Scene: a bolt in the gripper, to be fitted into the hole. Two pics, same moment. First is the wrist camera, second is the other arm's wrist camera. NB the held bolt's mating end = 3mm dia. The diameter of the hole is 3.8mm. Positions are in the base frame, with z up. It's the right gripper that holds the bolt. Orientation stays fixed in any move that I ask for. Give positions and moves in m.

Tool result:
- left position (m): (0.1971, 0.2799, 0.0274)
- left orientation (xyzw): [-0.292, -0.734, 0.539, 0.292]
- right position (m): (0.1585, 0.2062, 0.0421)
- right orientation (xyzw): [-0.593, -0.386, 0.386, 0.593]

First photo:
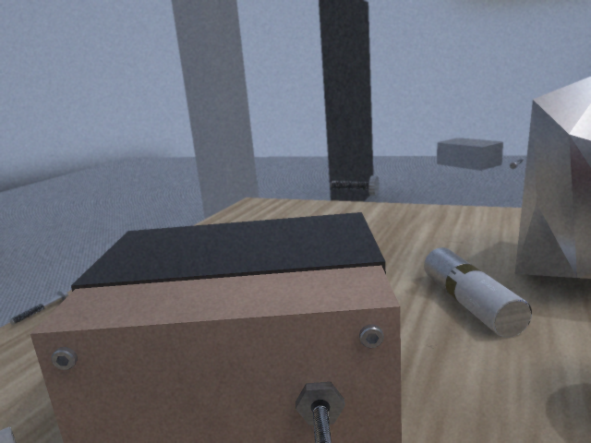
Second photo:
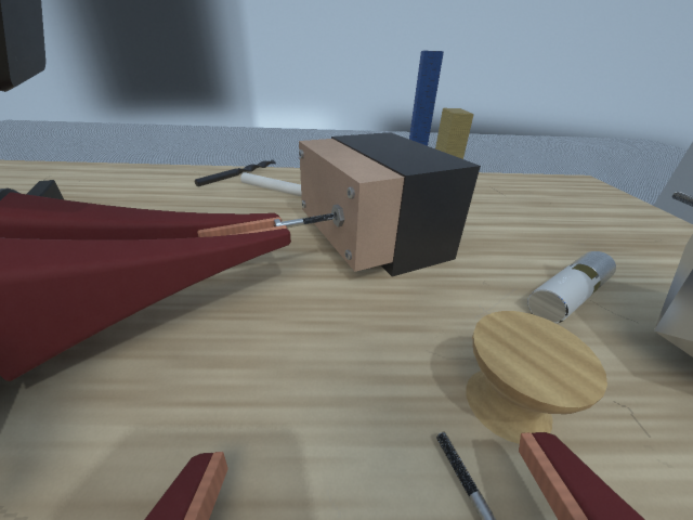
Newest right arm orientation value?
[-0.593, -0.386, 0.386, 0.593]
